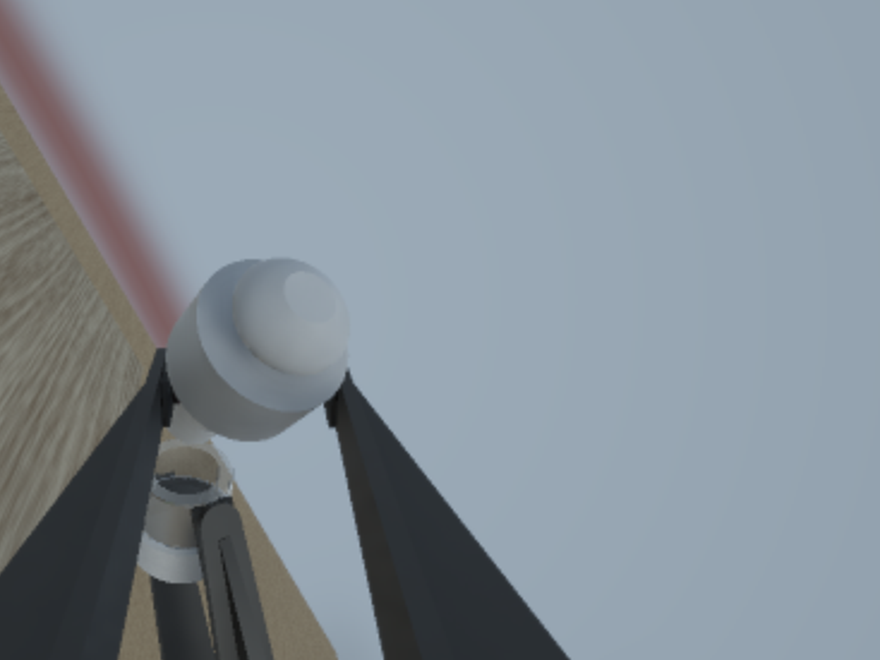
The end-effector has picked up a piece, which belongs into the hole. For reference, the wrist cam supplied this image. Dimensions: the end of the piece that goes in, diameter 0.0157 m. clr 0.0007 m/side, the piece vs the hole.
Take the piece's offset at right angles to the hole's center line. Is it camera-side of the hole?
No.

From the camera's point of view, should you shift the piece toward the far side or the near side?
The near side

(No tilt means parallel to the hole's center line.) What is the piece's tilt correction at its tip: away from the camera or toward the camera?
The tip needs 27.4° toward the camera.

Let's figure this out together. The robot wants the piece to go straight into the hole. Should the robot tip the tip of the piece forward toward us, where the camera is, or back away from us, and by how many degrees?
Forward toward us, 27.4 degrees.

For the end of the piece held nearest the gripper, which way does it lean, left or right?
right

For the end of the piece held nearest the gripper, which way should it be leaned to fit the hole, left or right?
left
